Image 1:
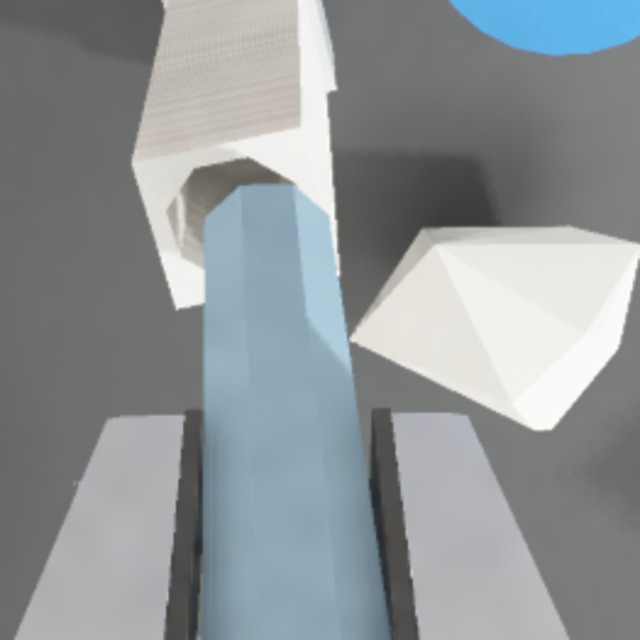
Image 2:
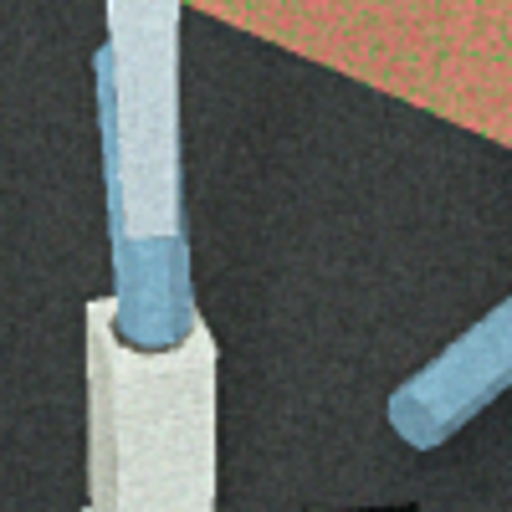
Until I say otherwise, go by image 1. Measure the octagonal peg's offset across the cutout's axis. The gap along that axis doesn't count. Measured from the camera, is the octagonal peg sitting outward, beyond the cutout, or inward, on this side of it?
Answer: Inward

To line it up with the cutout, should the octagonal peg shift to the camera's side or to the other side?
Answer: the other side

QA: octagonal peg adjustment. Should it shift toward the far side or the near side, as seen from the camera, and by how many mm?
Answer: Far side, 0.8 mm

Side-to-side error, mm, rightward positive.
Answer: 3.3 mm

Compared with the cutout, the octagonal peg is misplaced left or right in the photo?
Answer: Right

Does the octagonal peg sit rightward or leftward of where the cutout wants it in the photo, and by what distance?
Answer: Rightward, 3.3 mm

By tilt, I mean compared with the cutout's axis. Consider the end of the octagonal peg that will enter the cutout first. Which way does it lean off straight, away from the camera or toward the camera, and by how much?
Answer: Toward the camera, 3°

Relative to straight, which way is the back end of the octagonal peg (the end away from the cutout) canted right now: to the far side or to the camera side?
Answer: Far side

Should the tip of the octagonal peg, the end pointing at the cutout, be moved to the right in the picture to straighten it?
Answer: Yes

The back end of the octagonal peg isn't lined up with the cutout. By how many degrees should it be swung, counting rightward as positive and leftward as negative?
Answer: -3°
